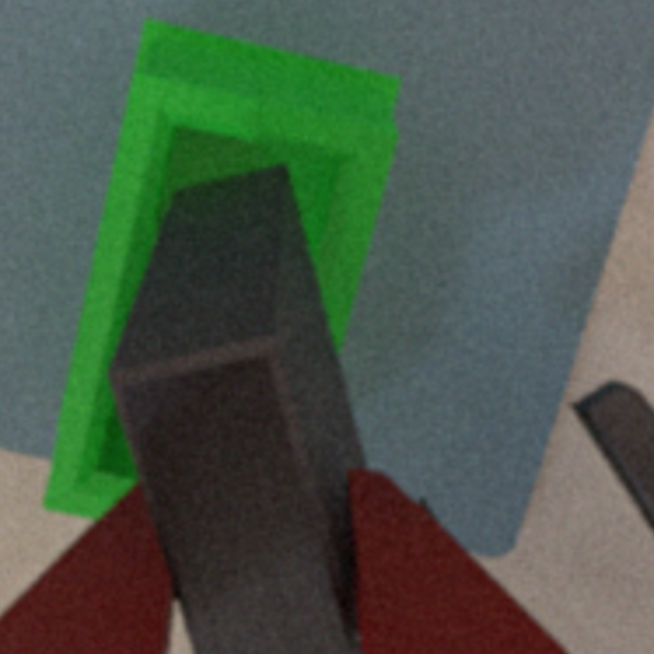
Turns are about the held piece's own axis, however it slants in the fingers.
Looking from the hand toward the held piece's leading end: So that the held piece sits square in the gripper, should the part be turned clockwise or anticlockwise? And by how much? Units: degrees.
15 degrees clockwise
